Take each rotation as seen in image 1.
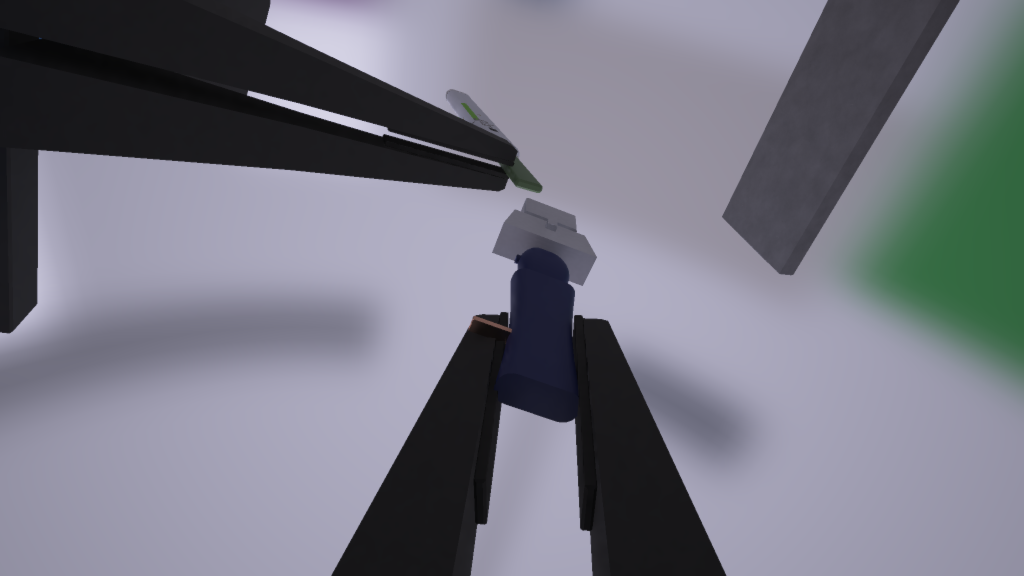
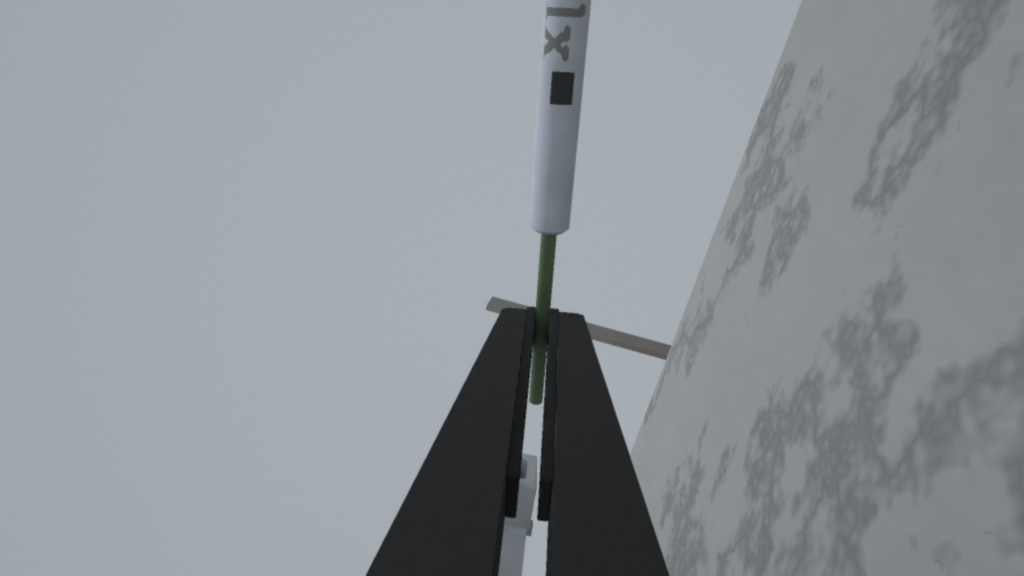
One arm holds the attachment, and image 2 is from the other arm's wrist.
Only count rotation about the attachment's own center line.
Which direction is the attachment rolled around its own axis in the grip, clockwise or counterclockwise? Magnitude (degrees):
clockwise, 20°
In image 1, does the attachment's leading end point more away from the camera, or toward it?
away
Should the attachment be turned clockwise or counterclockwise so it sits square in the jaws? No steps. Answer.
counterclockwise
